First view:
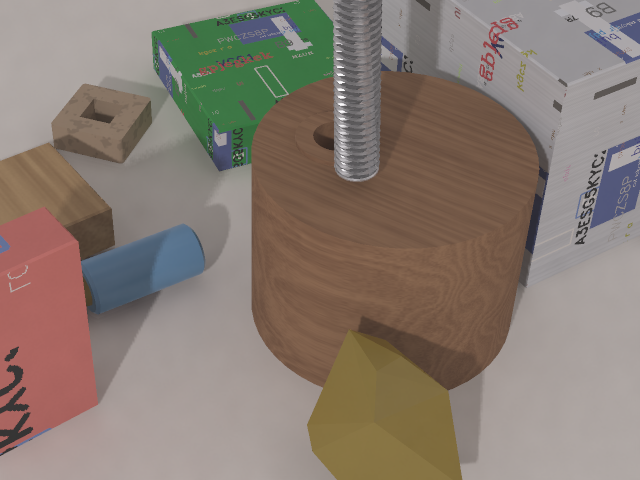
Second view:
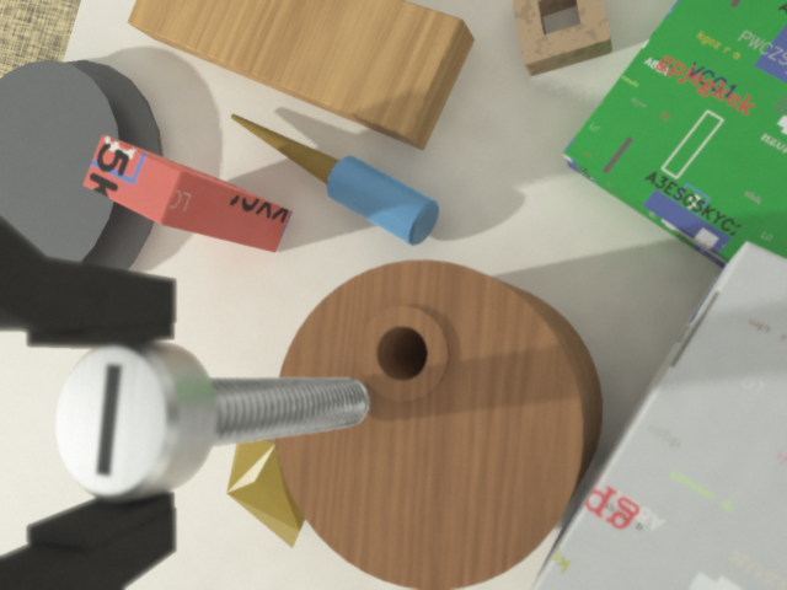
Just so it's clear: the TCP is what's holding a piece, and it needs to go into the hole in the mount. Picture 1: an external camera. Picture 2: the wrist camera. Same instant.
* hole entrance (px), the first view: (337,136)
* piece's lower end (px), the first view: (356,169)
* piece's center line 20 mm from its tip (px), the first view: (357,106)
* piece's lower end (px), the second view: (348,402)
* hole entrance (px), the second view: (401,353)
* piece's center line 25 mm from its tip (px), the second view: (294,406)
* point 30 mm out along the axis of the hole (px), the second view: (348,355)
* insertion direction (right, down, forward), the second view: [0.37, 0.07, 0.93]
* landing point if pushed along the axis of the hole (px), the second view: (352,401)
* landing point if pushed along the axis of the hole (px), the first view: (356,175)
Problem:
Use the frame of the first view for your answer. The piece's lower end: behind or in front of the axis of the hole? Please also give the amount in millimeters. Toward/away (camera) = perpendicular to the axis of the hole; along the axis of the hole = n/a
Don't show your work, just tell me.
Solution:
16.6 mm in front
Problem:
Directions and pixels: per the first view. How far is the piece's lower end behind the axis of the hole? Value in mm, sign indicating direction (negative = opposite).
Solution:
-16.6
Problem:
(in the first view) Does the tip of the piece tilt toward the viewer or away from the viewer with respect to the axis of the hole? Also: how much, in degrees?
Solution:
1° away
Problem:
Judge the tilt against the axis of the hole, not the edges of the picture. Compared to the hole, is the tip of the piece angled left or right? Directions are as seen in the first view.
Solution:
Right.
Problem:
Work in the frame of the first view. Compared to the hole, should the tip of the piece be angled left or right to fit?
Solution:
Left.
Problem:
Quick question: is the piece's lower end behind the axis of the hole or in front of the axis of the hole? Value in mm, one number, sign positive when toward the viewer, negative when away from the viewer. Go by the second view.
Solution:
-14.3
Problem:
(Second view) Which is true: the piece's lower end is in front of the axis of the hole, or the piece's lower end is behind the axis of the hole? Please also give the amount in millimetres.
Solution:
14.3 mm behind
